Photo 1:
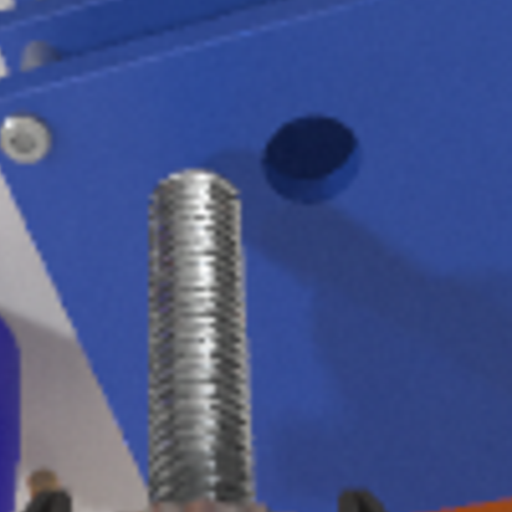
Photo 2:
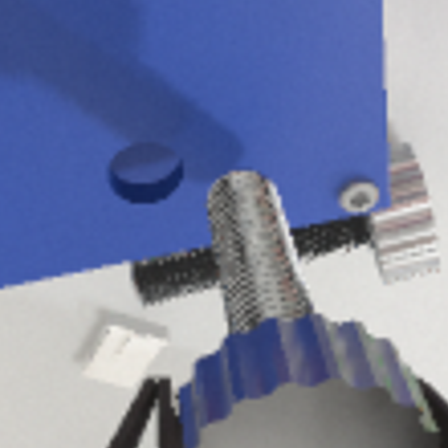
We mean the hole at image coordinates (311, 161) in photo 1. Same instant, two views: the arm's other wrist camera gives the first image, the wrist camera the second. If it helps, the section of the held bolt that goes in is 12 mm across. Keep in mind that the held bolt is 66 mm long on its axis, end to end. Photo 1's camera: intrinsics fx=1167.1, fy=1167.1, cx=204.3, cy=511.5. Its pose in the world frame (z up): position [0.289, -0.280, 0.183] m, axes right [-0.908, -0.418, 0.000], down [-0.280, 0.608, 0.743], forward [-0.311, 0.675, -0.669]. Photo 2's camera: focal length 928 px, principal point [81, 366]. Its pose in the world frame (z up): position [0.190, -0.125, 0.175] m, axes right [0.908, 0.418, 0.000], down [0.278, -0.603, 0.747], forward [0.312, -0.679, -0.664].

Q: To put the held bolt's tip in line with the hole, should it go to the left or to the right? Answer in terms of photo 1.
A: right

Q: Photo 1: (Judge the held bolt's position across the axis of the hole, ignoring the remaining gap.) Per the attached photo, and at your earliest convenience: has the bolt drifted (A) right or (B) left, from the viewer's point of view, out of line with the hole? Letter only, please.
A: B

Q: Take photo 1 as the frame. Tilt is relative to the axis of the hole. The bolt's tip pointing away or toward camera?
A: toward

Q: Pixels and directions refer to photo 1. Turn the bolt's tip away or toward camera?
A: away

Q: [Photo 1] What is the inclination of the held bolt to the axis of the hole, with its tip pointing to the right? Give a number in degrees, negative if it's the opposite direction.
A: -0.4

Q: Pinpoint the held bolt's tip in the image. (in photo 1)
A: [194, 202]

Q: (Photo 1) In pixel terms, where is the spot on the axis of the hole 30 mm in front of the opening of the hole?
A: [327, 301]

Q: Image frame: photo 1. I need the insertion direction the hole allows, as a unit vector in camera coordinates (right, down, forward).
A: [0.00, -0.74, 0.67]

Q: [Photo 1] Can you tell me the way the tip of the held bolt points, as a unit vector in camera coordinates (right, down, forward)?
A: [-0.02, -0.85, 0.52]

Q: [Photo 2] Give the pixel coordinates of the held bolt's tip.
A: [241, 200]

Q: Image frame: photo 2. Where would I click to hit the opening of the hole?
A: [145, 174]

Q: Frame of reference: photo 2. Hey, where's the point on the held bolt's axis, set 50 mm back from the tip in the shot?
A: [287, 390]

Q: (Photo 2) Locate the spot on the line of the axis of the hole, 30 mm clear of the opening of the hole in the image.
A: [154, 295]

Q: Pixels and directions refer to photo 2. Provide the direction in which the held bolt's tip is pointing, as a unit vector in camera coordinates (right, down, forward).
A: [0.02, -0.61, 0.79]

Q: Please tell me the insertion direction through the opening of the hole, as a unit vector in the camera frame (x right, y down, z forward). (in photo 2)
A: [0.00, -0.75, 0.66]

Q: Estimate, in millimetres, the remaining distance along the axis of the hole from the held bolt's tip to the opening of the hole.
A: 8 mm

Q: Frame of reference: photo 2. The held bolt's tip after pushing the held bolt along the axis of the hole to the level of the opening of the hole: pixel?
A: [235, 169]

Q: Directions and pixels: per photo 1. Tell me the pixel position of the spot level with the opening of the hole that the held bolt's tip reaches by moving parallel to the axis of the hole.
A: [194, 167]
